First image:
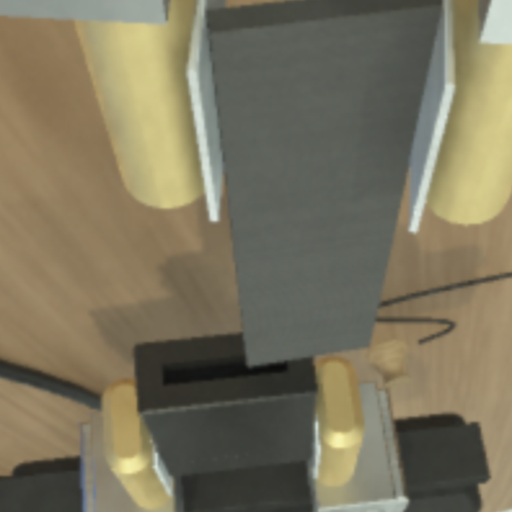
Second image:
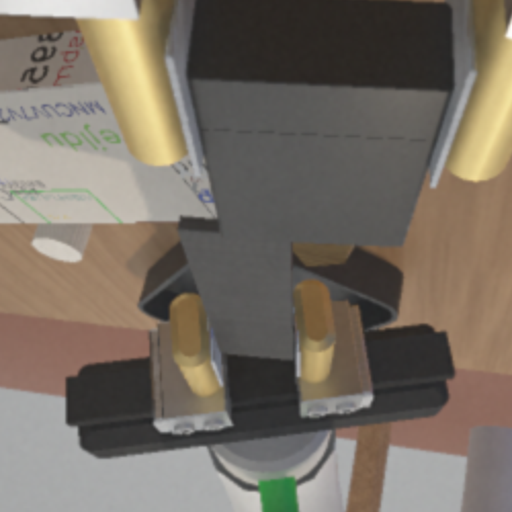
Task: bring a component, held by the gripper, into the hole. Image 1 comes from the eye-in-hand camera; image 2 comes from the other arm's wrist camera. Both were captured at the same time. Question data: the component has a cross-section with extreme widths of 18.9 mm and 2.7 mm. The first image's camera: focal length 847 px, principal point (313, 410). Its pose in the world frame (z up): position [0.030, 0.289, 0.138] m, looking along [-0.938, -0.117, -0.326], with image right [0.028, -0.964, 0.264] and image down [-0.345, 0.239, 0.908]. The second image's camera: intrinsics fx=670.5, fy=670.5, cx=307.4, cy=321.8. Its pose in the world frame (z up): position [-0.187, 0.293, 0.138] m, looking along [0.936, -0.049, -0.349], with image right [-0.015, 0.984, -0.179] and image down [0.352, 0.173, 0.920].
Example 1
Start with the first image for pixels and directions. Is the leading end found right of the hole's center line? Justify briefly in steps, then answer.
Leading end at (307, 349), hole at (225, 368)
Gap along the axis ≈ 5.5 mm
Pushed straight in, it lands at (306, 363)
Its miss has a component of 81.8 px right
Scale that way ≈ 6.31 px/mm
Offset = 81.8 / 6.31 = 13.0 mm
Final answer: Yes
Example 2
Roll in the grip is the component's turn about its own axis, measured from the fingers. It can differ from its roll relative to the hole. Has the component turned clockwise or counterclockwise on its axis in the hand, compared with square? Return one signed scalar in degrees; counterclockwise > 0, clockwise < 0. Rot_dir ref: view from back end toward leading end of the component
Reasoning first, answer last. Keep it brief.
Across its leading end, its midline runs from (246, 358) to (367, 340)
Square in the fingers, that would run from (245, 346) to (369, 352)
So it's rolled about 13° counterclockwise
Final answer: 13
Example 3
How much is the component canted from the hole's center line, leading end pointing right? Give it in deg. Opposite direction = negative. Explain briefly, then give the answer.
Leading end at (307, 349)
50 mm back along its center line: (318, 139)
If it were straight, that would be at (318, 139)
The difference has a component of 0.0 px right
At about 10.22 px/mm, that's 0.0 / 10.22 = 0.0 mm
Its back end leans asin(0.0 / 50) = 0° that way
Final answer: 0
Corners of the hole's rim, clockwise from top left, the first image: (161, 364), (285, 350), (288, 371), (163, 385)
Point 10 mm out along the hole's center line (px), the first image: (220, 341)
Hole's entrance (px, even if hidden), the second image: (314, 209)
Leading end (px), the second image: (234, 227)
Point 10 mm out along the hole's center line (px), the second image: (312, 239)
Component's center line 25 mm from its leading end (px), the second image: (245, 287)
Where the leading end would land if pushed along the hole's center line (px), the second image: (231, 210)
